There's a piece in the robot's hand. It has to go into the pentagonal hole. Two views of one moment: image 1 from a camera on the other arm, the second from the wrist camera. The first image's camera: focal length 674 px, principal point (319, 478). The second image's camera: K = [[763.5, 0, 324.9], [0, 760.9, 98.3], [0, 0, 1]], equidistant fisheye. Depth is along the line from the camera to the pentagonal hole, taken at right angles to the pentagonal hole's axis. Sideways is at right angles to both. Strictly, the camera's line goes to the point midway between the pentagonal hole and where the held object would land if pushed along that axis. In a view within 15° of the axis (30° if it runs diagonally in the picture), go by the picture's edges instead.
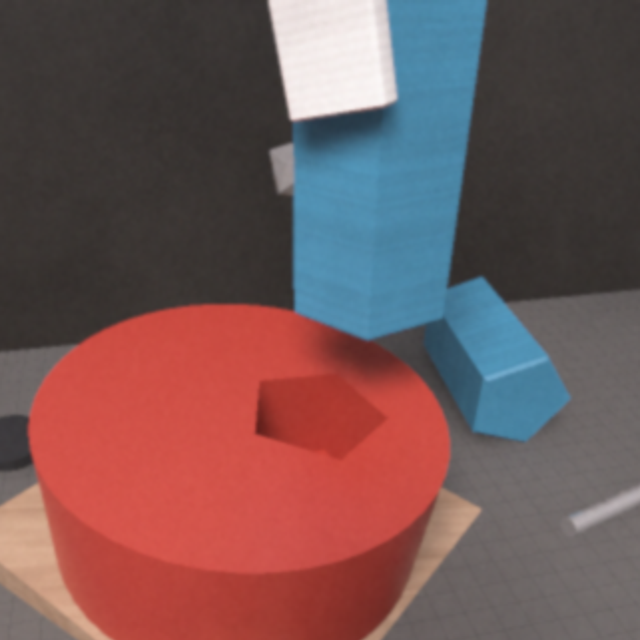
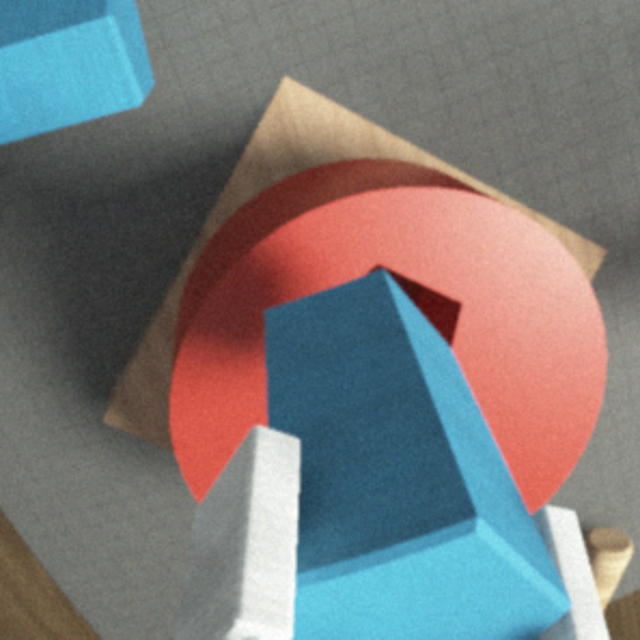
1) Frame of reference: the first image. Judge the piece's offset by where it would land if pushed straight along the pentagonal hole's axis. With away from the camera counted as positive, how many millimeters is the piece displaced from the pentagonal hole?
14 mm
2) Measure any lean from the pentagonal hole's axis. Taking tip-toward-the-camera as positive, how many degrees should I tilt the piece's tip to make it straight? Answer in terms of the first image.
-4 degrees
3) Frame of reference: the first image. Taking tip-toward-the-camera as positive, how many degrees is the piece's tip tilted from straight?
4 degrees
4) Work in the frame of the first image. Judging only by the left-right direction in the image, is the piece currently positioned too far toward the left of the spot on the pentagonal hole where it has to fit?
No
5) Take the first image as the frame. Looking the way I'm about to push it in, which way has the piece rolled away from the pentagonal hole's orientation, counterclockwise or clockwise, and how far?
Clockwise, 23°.
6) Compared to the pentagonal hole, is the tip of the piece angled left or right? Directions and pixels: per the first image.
Right.
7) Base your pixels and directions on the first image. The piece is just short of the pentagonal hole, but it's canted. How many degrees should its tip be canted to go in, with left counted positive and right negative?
+7°
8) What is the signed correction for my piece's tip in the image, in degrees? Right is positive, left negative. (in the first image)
-7°
